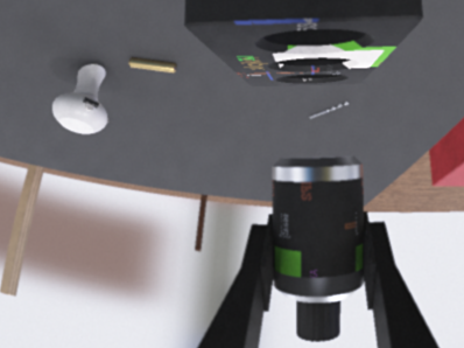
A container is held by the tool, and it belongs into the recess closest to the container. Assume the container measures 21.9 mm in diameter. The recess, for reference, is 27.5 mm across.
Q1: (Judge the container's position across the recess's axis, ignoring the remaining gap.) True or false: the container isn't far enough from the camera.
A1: True
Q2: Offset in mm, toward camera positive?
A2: 5 mm
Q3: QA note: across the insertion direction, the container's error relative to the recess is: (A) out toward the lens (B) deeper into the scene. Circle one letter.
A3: A
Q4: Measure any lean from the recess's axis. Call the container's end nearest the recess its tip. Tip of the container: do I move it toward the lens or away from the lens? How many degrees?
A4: Toward the lens, 2°
